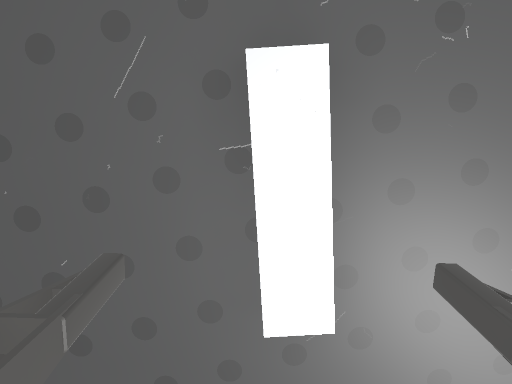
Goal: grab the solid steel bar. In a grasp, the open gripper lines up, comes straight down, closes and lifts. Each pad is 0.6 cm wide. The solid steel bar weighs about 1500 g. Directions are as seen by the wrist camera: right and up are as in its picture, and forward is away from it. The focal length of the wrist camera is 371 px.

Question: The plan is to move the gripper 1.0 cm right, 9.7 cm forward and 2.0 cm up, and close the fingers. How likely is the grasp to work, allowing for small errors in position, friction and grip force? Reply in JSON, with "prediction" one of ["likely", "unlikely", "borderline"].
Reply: {"prediction": "borderline"}
